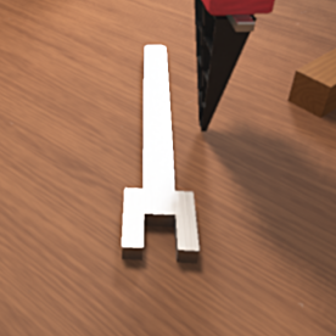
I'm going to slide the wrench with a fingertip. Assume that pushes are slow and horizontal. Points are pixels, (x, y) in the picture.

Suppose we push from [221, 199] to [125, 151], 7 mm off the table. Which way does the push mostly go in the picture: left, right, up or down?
left

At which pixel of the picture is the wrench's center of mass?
[156, 135]

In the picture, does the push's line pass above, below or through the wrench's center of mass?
Below it

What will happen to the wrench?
It slides, and turns clockwise by about 15° (seen from above).
